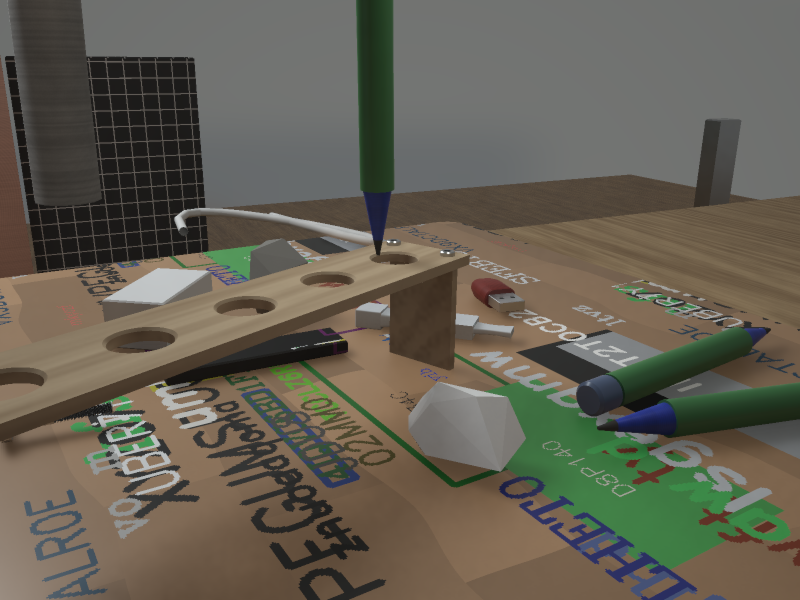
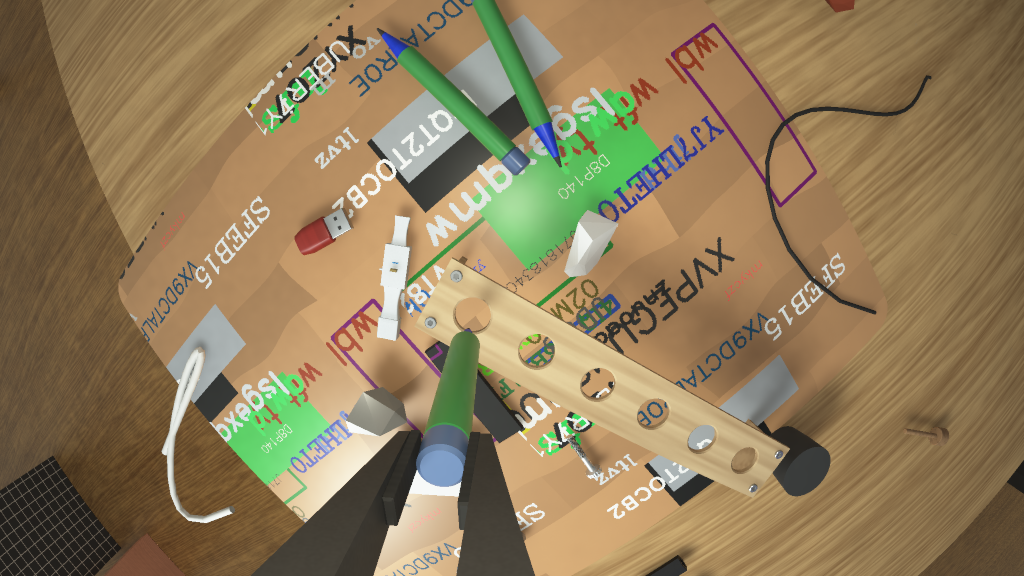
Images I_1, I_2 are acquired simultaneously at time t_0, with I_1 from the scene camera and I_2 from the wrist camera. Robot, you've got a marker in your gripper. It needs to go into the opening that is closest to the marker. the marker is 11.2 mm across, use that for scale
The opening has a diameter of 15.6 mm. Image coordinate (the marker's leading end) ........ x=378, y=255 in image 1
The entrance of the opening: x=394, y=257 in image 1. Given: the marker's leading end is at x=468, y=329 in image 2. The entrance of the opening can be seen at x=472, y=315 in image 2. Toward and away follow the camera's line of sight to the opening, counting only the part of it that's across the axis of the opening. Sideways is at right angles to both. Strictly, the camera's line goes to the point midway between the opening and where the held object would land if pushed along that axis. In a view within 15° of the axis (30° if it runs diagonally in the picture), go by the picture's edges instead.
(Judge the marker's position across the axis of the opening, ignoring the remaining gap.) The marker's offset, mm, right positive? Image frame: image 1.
-5.6 mm
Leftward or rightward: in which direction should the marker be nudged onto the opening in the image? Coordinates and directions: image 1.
Rightward
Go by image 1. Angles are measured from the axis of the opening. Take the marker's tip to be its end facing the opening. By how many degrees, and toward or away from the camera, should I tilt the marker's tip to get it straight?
2 degrees, toward the camera.
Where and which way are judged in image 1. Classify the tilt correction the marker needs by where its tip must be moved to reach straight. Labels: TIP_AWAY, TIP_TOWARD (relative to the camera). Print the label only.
TIP_TOWARD
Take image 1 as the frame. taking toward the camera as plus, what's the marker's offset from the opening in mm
-2.7 mm
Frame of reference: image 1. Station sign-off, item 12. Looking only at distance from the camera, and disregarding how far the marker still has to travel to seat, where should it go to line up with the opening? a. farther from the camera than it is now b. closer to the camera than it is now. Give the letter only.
b
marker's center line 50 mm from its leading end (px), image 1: x=376, y=102
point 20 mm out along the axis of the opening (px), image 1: x=395, y=198
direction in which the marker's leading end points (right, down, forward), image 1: [0.00, 0.94, 0.35]
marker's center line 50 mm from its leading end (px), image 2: x=460, y=371
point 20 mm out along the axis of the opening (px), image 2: x=468, y=328
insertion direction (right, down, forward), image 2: [0.00, -0.17, 0.99]
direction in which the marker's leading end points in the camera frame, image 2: [-0.04, -0.18, 0.98]
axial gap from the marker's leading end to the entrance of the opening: 0.02 cm
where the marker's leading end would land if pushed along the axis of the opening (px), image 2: x=468, y=328
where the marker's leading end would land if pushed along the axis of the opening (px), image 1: x=378, y=255
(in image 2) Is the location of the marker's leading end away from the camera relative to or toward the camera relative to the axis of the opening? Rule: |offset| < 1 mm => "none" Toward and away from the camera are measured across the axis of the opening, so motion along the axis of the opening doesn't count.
away
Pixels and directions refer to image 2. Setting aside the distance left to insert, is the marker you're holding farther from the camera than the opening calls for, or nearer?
Farther
